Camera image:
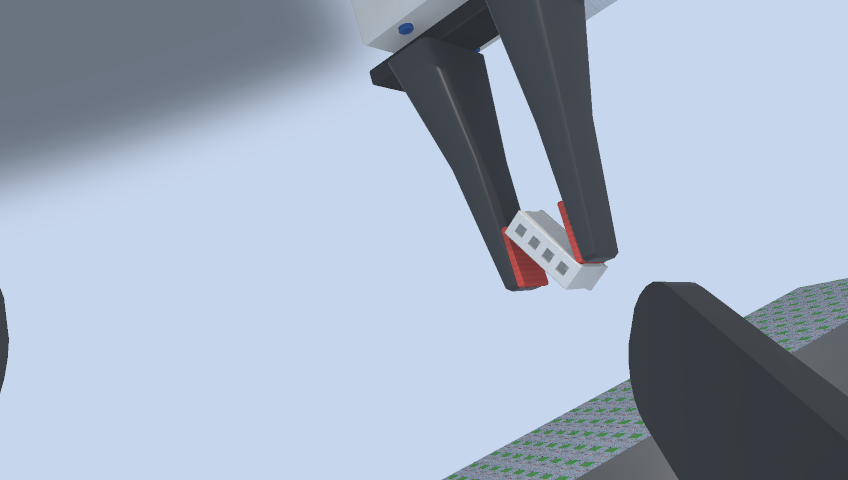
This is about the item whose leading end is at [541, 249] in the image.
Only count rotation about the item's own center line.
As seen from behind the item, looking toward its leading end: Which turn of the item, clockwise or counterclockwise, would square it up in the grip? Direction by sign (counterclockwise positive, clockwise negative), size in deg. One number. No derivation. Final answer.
31.9

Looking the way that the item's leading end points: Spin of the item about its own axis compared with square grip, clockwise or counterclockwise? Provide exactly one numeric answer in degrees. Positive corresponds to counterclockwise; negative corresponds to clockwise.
-31.9

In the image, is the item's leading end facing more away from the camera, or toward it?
Toward
